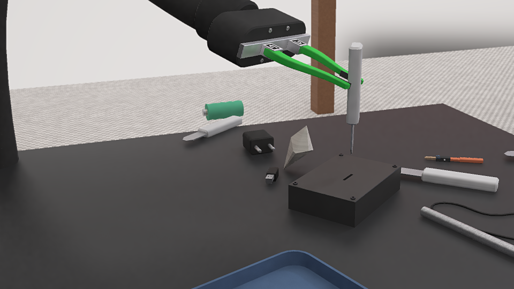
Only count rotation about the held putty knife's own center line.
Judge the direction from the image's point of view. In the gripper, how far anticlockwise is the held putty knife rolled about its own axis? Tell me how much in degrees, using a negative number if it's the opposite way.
23
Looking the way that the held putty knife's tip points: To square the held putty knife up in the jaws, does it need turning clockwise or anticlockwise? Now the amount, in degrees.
23 degrees clockwise
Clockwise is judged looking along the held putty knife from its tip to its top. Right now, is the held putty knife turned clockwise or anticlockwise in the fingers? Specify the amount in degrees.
23 degrees clockwise
